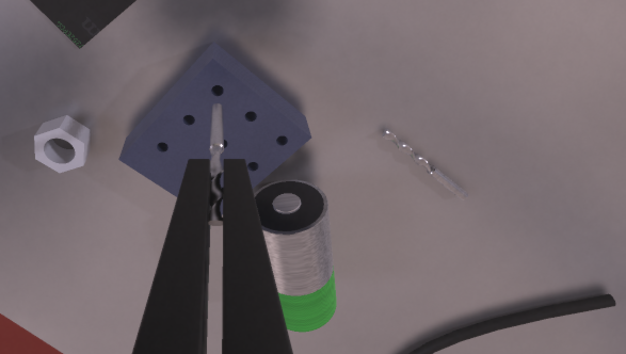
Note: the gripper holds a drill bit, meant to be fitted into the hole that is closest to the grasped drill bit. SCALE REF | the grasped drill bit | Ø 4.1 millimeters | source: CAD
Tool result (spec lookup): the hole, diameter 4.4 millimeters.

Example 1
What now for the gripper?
It's lined up and straight, so push it straight in.
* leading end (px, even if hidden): (217, 108)
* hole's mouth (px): (217, 90)
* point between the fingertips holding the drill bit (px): (217, 173)
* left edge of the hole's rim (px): (211, 90)
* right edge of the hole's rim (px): (223, 90)
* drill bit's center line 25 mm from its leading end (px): (216, 151)
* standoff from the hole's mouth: 12.6 mm
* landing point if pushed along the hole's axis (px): (217, 90)
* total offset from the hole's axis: 0.1 mm
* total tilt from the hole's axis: 1°
